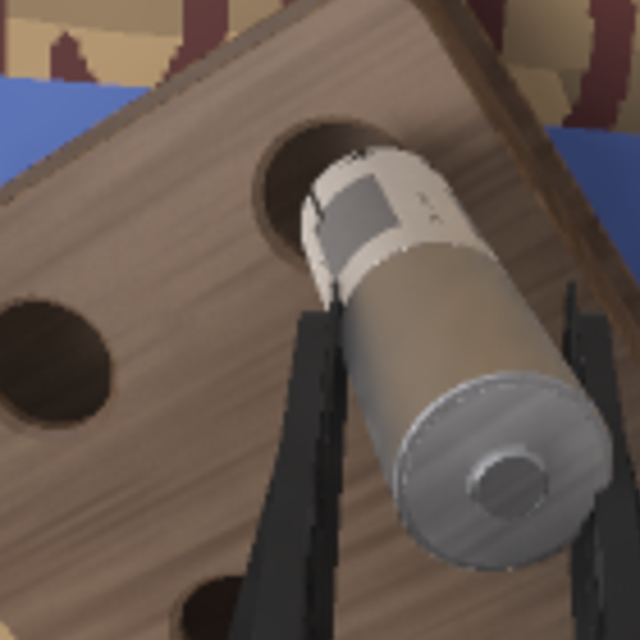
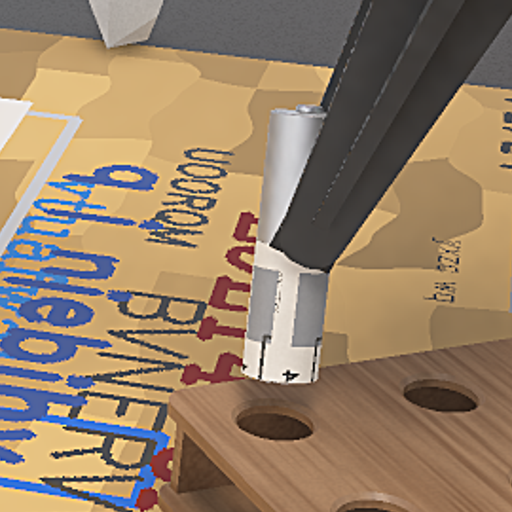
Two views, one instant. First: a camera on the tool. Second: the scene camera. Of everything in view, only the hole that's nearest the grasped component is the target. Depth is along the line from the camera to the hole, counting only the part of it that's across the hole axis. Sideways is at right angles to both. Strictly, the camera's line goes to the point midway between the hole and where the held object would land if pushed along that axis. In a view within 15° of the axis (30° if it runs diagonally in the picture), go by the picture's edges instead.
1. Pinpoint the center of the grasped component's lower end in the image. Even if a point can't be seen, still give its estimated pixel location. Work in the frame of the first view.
[378, 222]
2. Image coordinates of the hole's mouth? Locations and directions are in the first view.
[337, 200]
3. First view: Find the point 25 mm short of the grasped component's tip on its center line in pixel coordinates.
[430, 326]
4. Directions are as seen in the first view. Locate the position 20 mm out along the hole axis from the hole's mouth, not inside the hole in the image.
[300, 277]
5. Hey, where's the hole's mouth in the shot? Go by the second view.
[275, 419]
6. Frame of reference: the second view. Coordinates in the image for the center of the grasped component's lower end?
[279, 377]
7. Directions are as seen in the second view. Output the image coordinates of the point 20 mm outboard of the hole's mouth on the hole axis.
[287, 324]
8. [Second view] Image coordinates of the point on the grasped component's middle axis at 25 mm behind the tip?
[294, 246]
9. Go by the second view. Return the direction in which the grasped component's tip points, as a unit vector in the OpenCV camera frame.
[-0.08, 0.97, 0.21]
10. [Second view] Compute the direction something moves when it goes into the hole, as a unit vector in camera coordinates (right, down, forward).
[-0.04, 0.87, 0.49]
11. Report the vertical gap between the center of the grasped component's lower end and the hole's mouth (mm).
6.5
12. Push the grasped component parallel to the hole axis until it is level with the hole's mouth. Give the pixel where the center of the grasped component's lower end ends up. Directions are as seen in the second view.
[275, 407]
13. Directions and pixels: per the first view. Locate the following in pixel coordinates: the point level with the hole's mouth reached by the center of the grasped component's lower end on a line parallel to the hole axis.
[387, 199]
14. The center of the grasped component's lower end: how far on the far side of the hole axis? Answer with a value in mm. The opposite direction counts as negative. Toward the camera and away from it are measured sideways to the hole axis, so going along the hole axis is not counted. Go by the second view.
4.8
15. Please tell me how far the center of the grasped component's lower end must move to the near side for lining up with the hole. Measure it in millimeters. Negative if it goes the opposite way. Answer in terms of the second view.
4.8
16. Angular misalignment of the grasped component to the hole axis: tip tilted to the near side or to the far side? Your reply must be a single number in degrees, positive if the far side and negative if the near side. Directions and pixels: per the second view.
-17
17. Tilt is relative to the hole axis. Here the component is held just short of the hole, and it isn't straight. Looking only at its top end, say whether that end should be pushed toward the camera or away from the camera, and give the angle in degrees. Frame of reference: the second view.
Toward the camera, 17°
